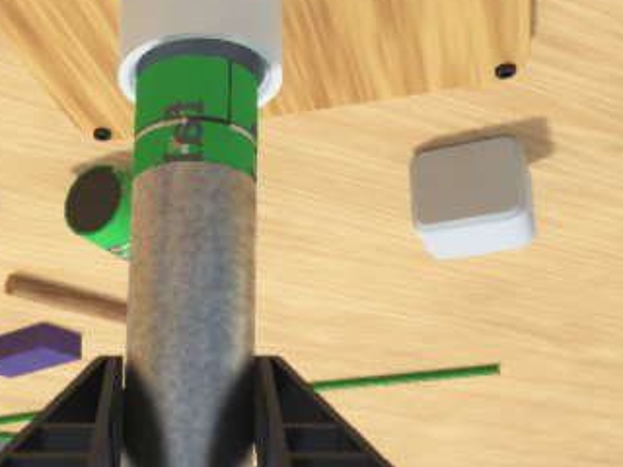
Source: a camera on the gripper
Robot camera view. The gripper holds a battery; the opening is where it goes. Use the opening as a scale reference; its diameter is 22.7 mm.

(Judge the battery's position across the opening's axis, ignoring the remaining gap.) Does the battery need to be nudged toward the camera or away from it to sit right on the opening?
Away from it

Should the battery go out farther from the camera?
Yes

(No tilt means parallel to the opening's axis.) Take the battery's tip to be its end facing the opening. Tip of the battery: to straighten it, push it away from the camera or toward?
Away

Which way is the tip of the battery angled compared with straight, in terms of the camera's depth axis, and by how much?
Toward the camera, 2°

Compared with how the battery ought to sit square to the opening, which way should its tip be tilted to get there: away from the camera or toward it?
Away from the camera
